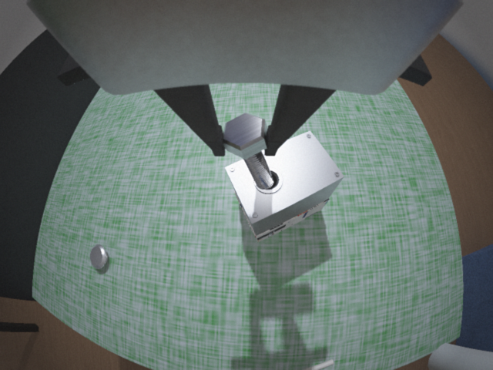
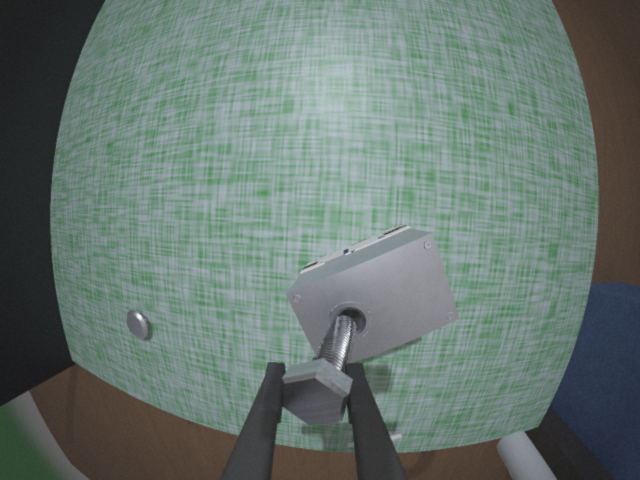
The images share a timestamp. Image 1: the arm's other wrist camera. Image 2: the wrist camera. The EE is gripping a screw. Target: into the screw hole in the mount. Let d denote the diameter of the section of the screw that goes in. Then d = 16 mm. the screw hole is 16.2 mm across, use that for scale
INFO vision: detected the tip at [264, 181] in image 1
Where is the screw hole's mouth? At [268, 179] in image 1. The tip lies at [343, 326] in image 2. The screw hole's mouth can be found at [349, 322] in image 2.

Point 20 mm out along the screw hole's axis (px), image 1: [267, 168]
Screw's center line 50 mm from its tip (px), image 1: [251, 150]
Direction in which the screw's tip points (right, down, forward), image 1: [0.25, 0.41, 0.88]
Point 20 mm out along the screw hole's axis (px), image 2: [350, 336]
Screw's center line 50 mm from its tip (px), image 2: [326, 370]
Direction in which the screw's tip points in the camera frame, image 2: [0.25, -0.08, 0.97]
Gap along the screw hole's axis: 1.2 mm
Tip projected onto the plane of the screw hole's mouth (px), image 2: [343, 325]
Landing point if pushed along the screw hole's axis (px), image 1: [264, 182]
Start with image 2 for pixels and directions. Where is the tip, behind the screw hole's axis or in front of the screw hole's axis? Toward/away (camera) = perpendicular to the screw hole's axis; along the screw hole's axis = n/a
Behind
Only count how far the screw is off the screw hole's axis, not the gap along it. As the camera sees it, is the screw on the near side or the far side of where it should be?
the far side
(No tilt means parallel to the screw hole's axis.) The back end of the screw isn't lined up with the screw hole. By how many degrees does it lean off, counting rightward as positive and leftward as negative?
-8°
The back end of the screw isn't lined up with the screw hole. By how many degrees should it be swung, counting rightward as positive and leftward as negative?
+8°
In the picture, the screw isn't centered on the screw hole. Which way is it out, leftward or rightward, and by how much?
Leftward, 3.6 mm
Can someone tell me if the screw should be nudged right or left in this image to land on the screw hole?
It should be nudged right.
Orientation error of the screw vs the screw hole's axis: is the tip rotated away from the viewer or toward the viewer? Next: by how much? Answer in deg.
0°
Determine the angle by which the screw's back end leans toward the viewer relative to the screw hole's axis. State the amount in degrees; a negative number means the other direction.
0
